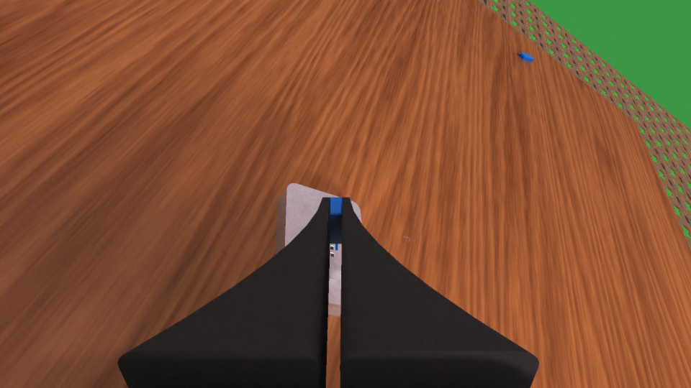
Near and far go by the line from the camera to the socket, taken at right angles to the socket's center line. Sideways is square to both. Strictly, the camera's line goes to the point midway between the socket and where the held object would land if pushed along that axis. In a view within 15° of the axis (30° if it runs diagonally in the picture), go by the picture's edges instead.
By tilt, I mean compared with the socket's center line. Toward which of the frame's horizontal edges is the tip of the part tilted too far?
Toward the bottom edge
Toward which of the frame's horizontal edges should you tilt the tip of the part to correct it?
Toward the top edge
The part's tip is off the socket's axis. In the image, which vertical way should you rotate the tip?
Up
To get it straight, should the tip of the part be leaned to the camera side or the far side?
Lean it 19° to the camera side.
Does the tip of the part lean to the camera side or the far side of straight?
It leans to the far side, by 19°.
